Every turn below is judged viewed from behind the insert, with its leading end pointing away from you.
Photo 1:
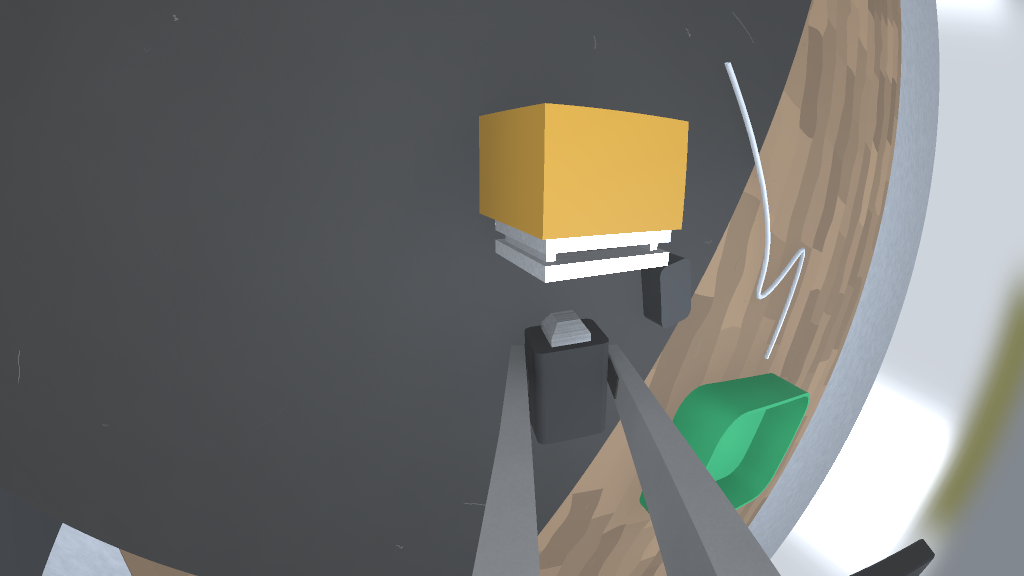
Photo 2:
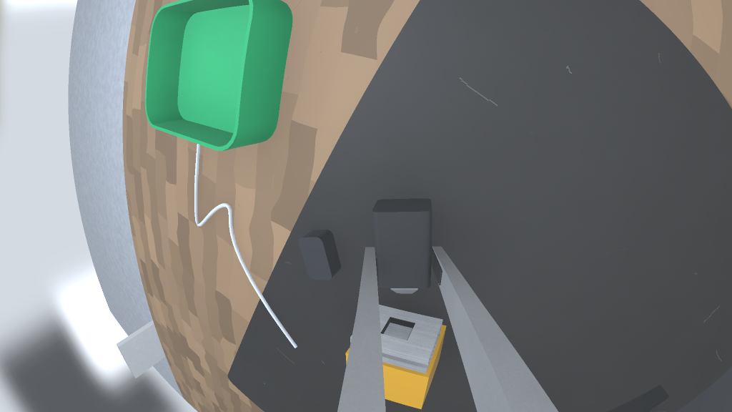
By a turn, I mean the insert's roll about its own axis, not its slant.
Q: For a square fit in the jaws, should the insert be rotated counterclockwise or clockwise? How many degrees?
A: counterclockwise, 10°
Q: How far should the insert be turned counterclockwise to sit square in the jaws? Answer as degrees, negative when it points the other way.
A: 10
